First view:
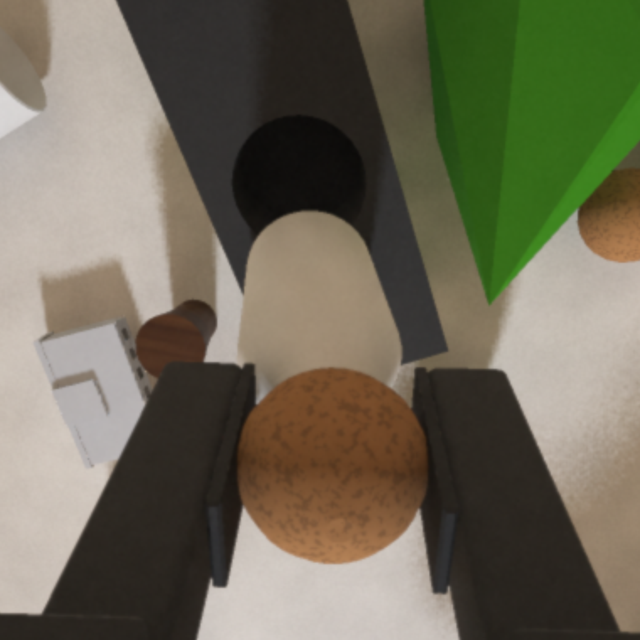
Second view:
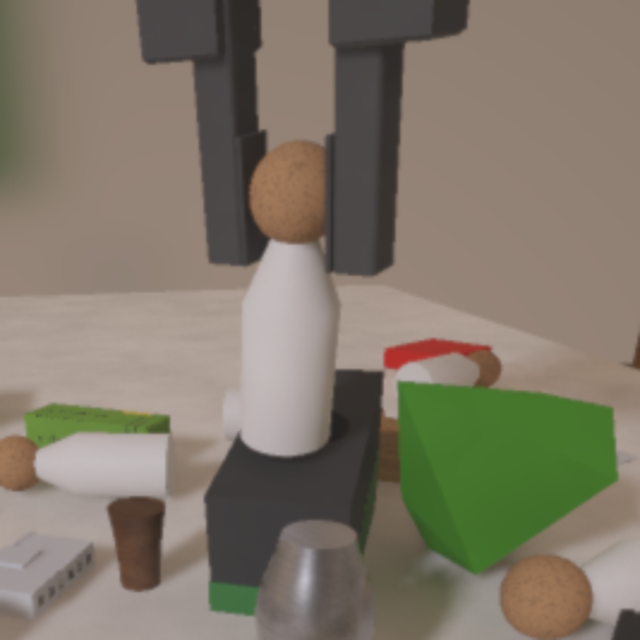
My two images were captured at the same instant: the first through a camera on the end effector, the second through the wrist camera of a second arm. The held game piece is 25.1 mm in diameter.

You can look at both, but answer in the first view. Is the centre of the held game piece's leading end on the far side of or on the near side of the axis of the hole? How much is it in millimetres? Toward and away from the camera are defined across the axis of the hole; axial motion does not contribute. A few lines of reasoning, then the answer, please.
The first view: leading end at (309,271), hole at (299,185)
The second view: leading end at (284,435), hole at (306,426)
Let g be the gap along the axis, d the offset away from the first view's camera, and s the offset to the right in the first view
s ≈ 3.5 mm
In the first view it looks 16.4 mm out along the axis: 0.24 g + 0.97 d - 0.05 s = 16.4
In the second view it looks -2.5 mm out along the axis: 0.9 g - 0.35 d - 0.24 s = -2.5
Solving: g = 4.4 mm, d = 16.0 mm
Final answer: 16.0 mm to the far side

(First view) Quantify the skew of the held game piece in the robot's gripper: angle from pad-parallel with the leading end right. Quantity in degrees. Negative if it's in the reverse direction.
-5

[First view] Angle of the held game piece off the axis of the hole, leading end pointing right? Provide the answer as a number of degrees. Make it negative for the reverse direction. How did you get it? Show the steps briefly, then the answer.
Leading end at (309,271)
50 mm back along its center line: (325,403)
If it were straight, that would be at (302,403)
The difference has a component of 22.8 px right
At about 7.38 px/mm, that's 22.8 / 7.38 = 3.1 mm
Its back end leans asin(3.1 / 50) = 4° that way, so its leading end points left
Final answer: -4
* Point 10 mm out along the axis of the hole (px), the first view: (297,198)
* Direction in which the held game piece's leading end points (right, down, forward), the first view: [-0.06, -0.46, 0.89]
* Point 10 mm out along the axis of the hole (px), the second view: (306,394)
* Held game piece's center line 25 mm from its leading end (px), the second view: (289,350)
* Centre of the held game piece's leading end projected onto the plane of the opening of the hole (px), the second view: (284,449)
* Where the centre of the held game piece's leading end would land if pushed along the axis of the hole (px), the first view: (309,263)

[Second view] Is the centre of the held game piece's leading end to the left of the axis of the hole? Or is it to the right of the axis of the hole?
Left

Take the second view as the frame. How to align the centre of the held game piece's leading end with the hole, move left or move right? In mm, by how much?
6.3 mm right
